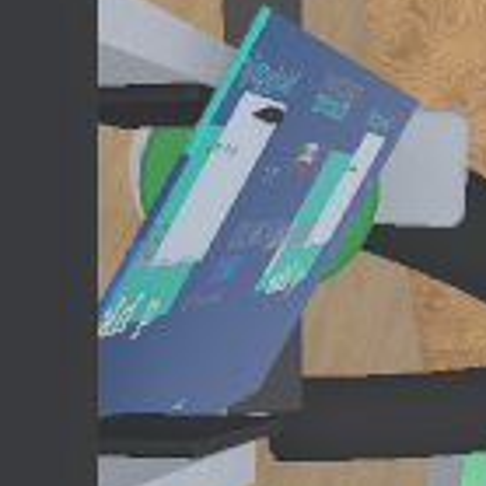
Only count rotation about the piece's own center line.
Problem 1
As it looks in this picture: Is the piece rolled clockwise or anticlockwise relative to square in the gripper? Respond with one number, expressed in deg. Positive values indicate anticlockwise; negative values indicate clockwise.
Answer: -30
